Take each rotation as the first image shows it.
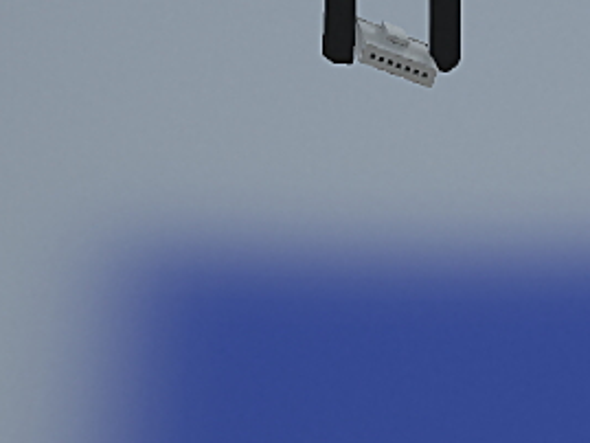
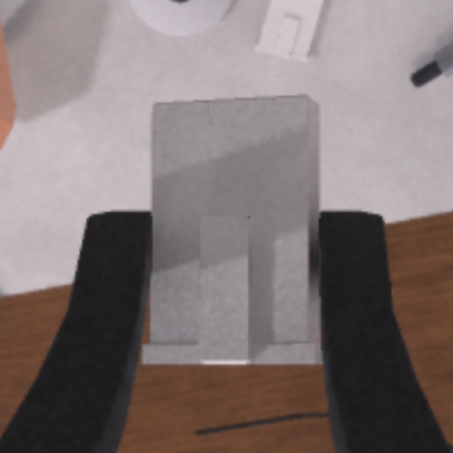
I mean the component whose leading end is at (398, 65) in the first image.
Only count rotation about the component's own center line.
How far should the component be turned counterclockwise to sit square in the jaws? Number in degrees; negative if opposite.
16

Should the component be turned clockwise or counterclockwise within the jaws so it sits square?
Counterclockwise
